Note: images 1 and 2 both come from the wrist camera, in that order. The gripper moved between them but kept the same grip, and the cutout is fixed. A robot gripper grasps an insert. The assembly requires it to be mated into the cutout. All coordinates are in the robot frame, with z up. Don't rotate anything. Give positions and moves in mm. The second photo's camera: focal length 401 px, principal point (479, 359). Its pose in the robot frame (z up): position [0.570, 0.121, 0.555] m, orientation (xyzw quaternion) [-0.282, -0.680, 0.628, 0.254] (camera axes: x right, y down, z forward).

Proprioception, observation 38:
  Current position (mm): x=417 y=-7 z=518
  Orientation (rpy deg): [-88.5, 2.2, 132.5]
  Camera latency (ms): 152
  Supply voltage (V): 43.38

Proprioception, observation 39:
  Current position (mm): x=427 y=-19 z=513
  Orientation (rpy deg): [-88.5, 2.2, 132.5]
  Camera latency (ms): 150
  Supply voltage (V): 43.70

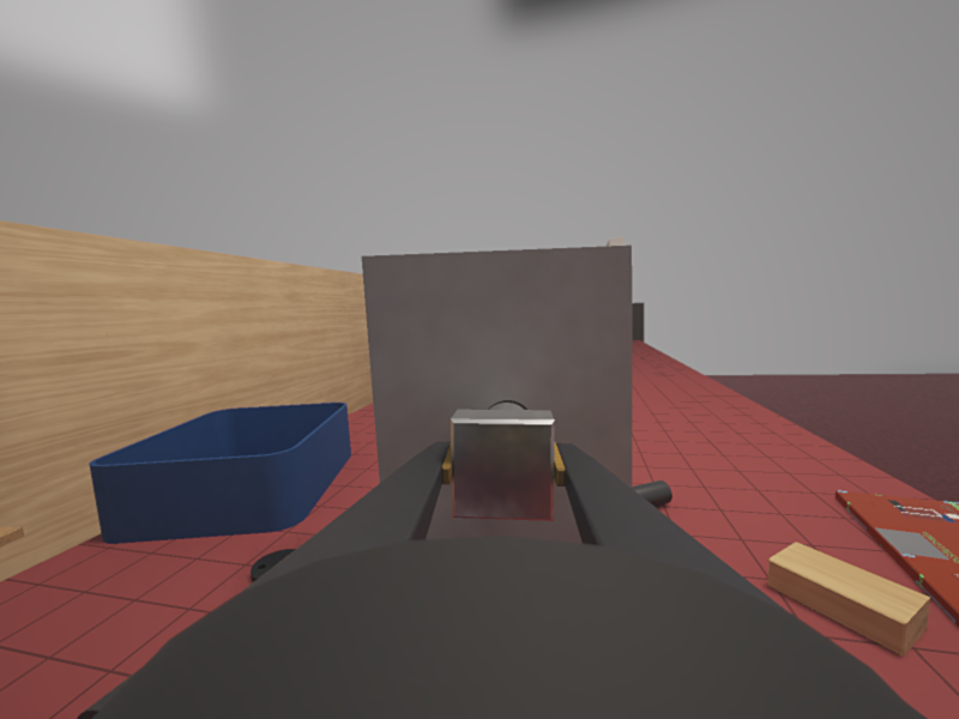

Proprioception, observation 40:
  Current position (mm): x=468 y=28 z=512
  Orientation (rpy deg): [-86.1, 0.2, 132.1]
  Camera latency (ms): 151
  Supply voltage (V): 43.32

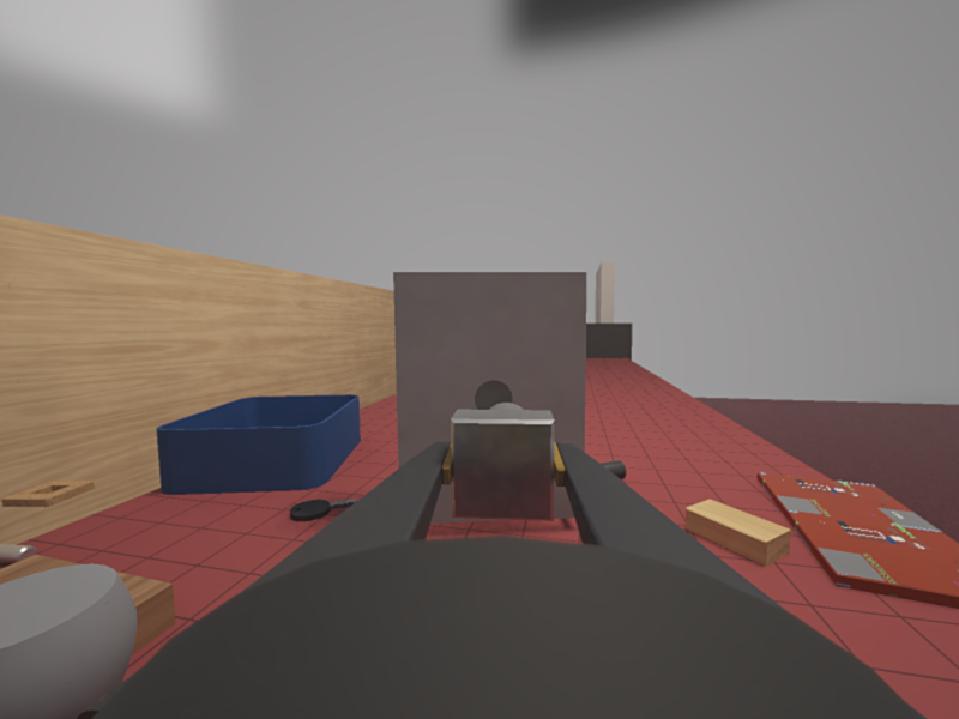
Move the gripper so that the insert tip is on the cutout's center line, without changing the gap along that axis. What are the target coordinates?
x=468 y=28 z=513
